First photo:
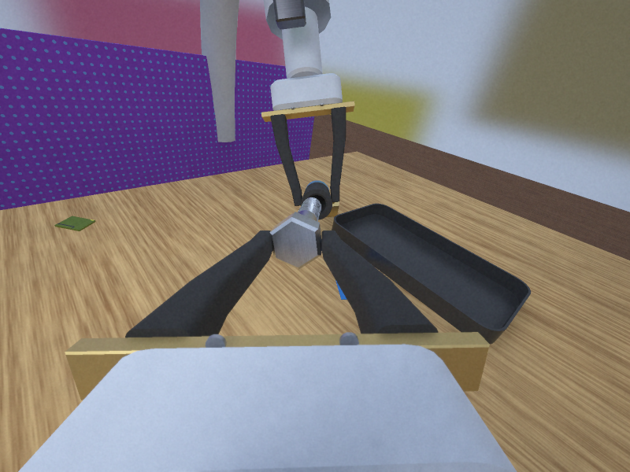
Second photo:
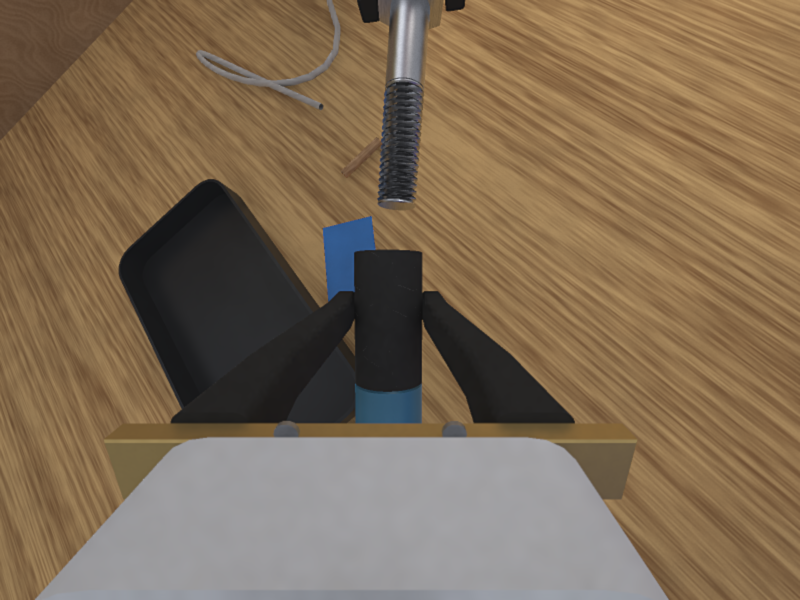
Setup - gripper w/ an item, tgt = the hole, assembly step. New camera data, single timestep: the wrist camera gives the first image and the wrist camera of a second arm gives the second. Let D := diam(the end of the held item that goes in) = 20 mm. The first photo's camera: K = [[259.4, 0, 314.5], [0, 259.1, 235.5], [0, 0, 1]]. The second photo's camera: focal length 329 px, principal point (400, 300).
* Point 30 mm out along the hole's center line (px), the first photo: (316, 210)
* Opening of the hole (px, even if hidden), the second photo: (388, 252)
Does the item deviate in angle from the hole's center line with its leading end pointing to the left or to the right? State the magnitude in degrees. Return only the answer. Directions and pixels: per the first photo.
Right, 4 deg
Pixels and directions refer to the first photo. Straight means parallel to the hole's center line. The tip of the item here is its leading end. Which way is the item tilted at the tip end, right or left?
Right
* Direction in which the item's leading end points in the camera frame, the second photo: [-0.07, 1.00, 0.06]
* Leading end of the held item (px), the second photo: (396, 206)
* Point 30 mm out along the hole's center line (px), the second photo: (388, 193)
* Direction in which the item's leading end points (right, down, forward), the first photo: [0.09, -0.33, 0.94]
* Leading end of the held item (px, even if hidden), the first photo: (312, 206)
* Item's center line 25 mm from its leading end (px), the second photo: (399, 155)
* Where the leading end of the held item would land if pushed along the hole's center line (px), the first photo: (312, 202)
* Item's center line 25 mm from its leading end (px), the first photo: (309, 212)
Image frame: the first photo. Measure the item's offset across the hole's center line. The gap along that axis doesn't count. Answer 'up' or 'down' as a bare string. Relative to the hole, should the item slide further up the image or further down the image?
down
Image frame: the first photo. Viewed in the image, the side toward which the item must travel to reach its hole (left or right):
Right
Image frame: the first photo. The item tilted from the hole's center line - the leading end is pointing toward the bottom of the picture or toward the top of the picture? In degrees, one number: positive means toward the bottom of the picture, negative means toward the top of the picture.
-1
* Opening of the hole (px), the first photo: (316, 204)
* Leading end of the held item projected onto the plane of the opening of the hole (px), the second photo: (396, 251)
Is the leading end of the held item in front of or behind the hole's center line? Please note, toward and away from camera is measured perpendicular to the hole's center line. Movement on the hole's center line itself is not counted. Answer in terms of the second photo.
In front
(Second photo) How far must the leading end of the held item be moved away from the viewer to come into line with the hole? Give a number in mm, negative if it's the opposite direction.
3.4
